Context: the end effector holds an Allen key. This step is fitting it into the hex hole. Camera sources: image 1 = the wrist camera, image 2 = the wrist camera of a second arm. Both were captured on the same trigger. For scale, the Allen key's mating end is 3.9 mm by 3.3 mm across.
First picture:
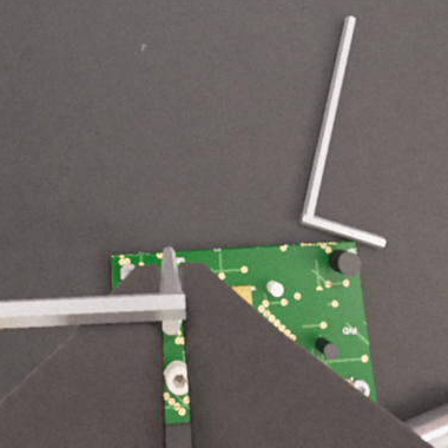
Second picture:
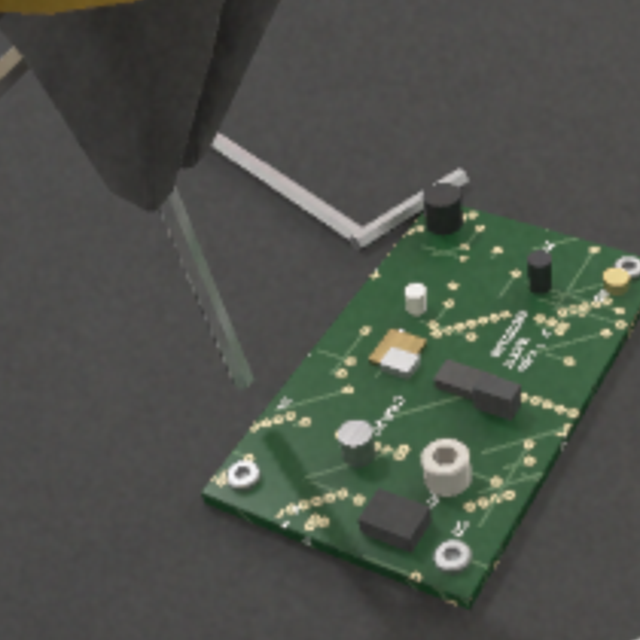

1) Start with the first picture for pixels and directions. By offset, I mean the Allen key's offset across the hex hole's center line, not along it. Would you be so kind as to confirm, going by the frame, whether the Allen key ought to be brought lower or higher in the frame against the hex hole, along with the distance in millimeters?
Lower, 37.3 mm
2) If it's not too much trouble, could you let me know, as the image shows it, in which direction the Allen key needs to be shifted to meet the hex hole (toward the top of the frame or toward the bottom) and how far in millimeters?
Toward the bottom of the frame, 37.3 mm
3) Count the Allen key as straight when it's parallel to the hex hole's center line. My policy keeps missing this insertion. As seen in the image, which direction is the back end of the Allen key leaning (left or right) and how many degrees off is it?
Left, 5 degrees
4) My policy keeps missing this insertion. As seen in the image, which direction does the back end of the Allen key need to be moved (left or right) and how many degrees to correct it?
Right, 5 degrees
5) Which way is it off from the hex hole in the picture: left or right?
Left
